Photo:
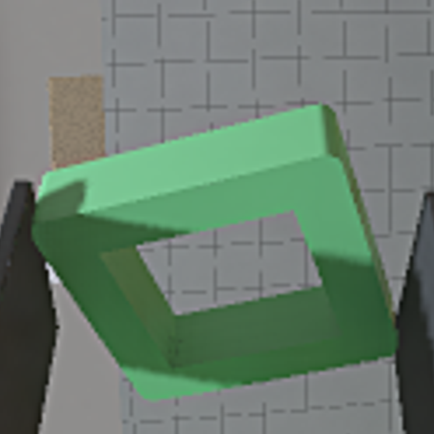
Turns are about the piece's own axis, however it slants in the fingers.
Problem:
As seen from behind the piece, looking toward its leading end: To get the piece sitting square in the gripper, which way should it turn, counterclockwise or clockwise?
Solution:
clockwise

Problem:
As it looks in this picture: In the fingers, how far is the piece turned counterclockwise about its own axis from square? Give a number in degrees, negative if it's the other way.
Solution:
20

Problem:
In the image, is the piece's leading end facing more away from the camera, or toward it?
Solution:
away

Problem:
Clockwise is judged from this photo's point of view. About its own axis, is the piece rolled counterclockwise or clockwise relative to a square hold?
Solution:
counterclockwise
